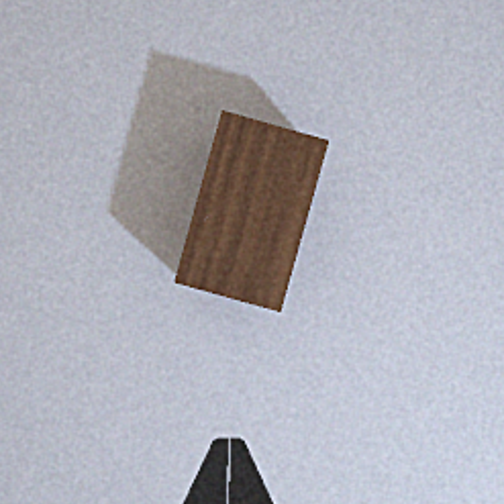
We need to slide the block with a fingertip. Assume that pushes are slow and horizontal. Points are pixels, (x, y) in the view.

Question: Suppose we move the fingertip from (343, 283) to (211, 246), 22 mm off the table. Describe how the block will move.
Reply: It slides, and turns clockwise by about 40° (seen from above).
